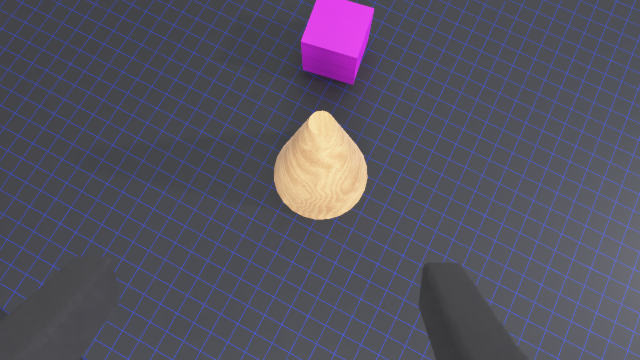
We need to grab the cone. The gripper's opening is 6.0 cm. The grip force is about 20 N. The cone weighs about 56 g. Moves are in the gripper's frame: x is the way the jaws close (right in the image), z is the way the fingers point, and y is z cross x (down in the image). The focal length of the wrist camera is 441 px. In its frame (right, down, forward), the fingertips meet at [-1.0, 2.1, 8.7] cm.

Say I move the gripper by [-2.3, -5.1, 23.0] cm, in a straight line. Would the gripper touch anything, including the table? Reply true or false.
true
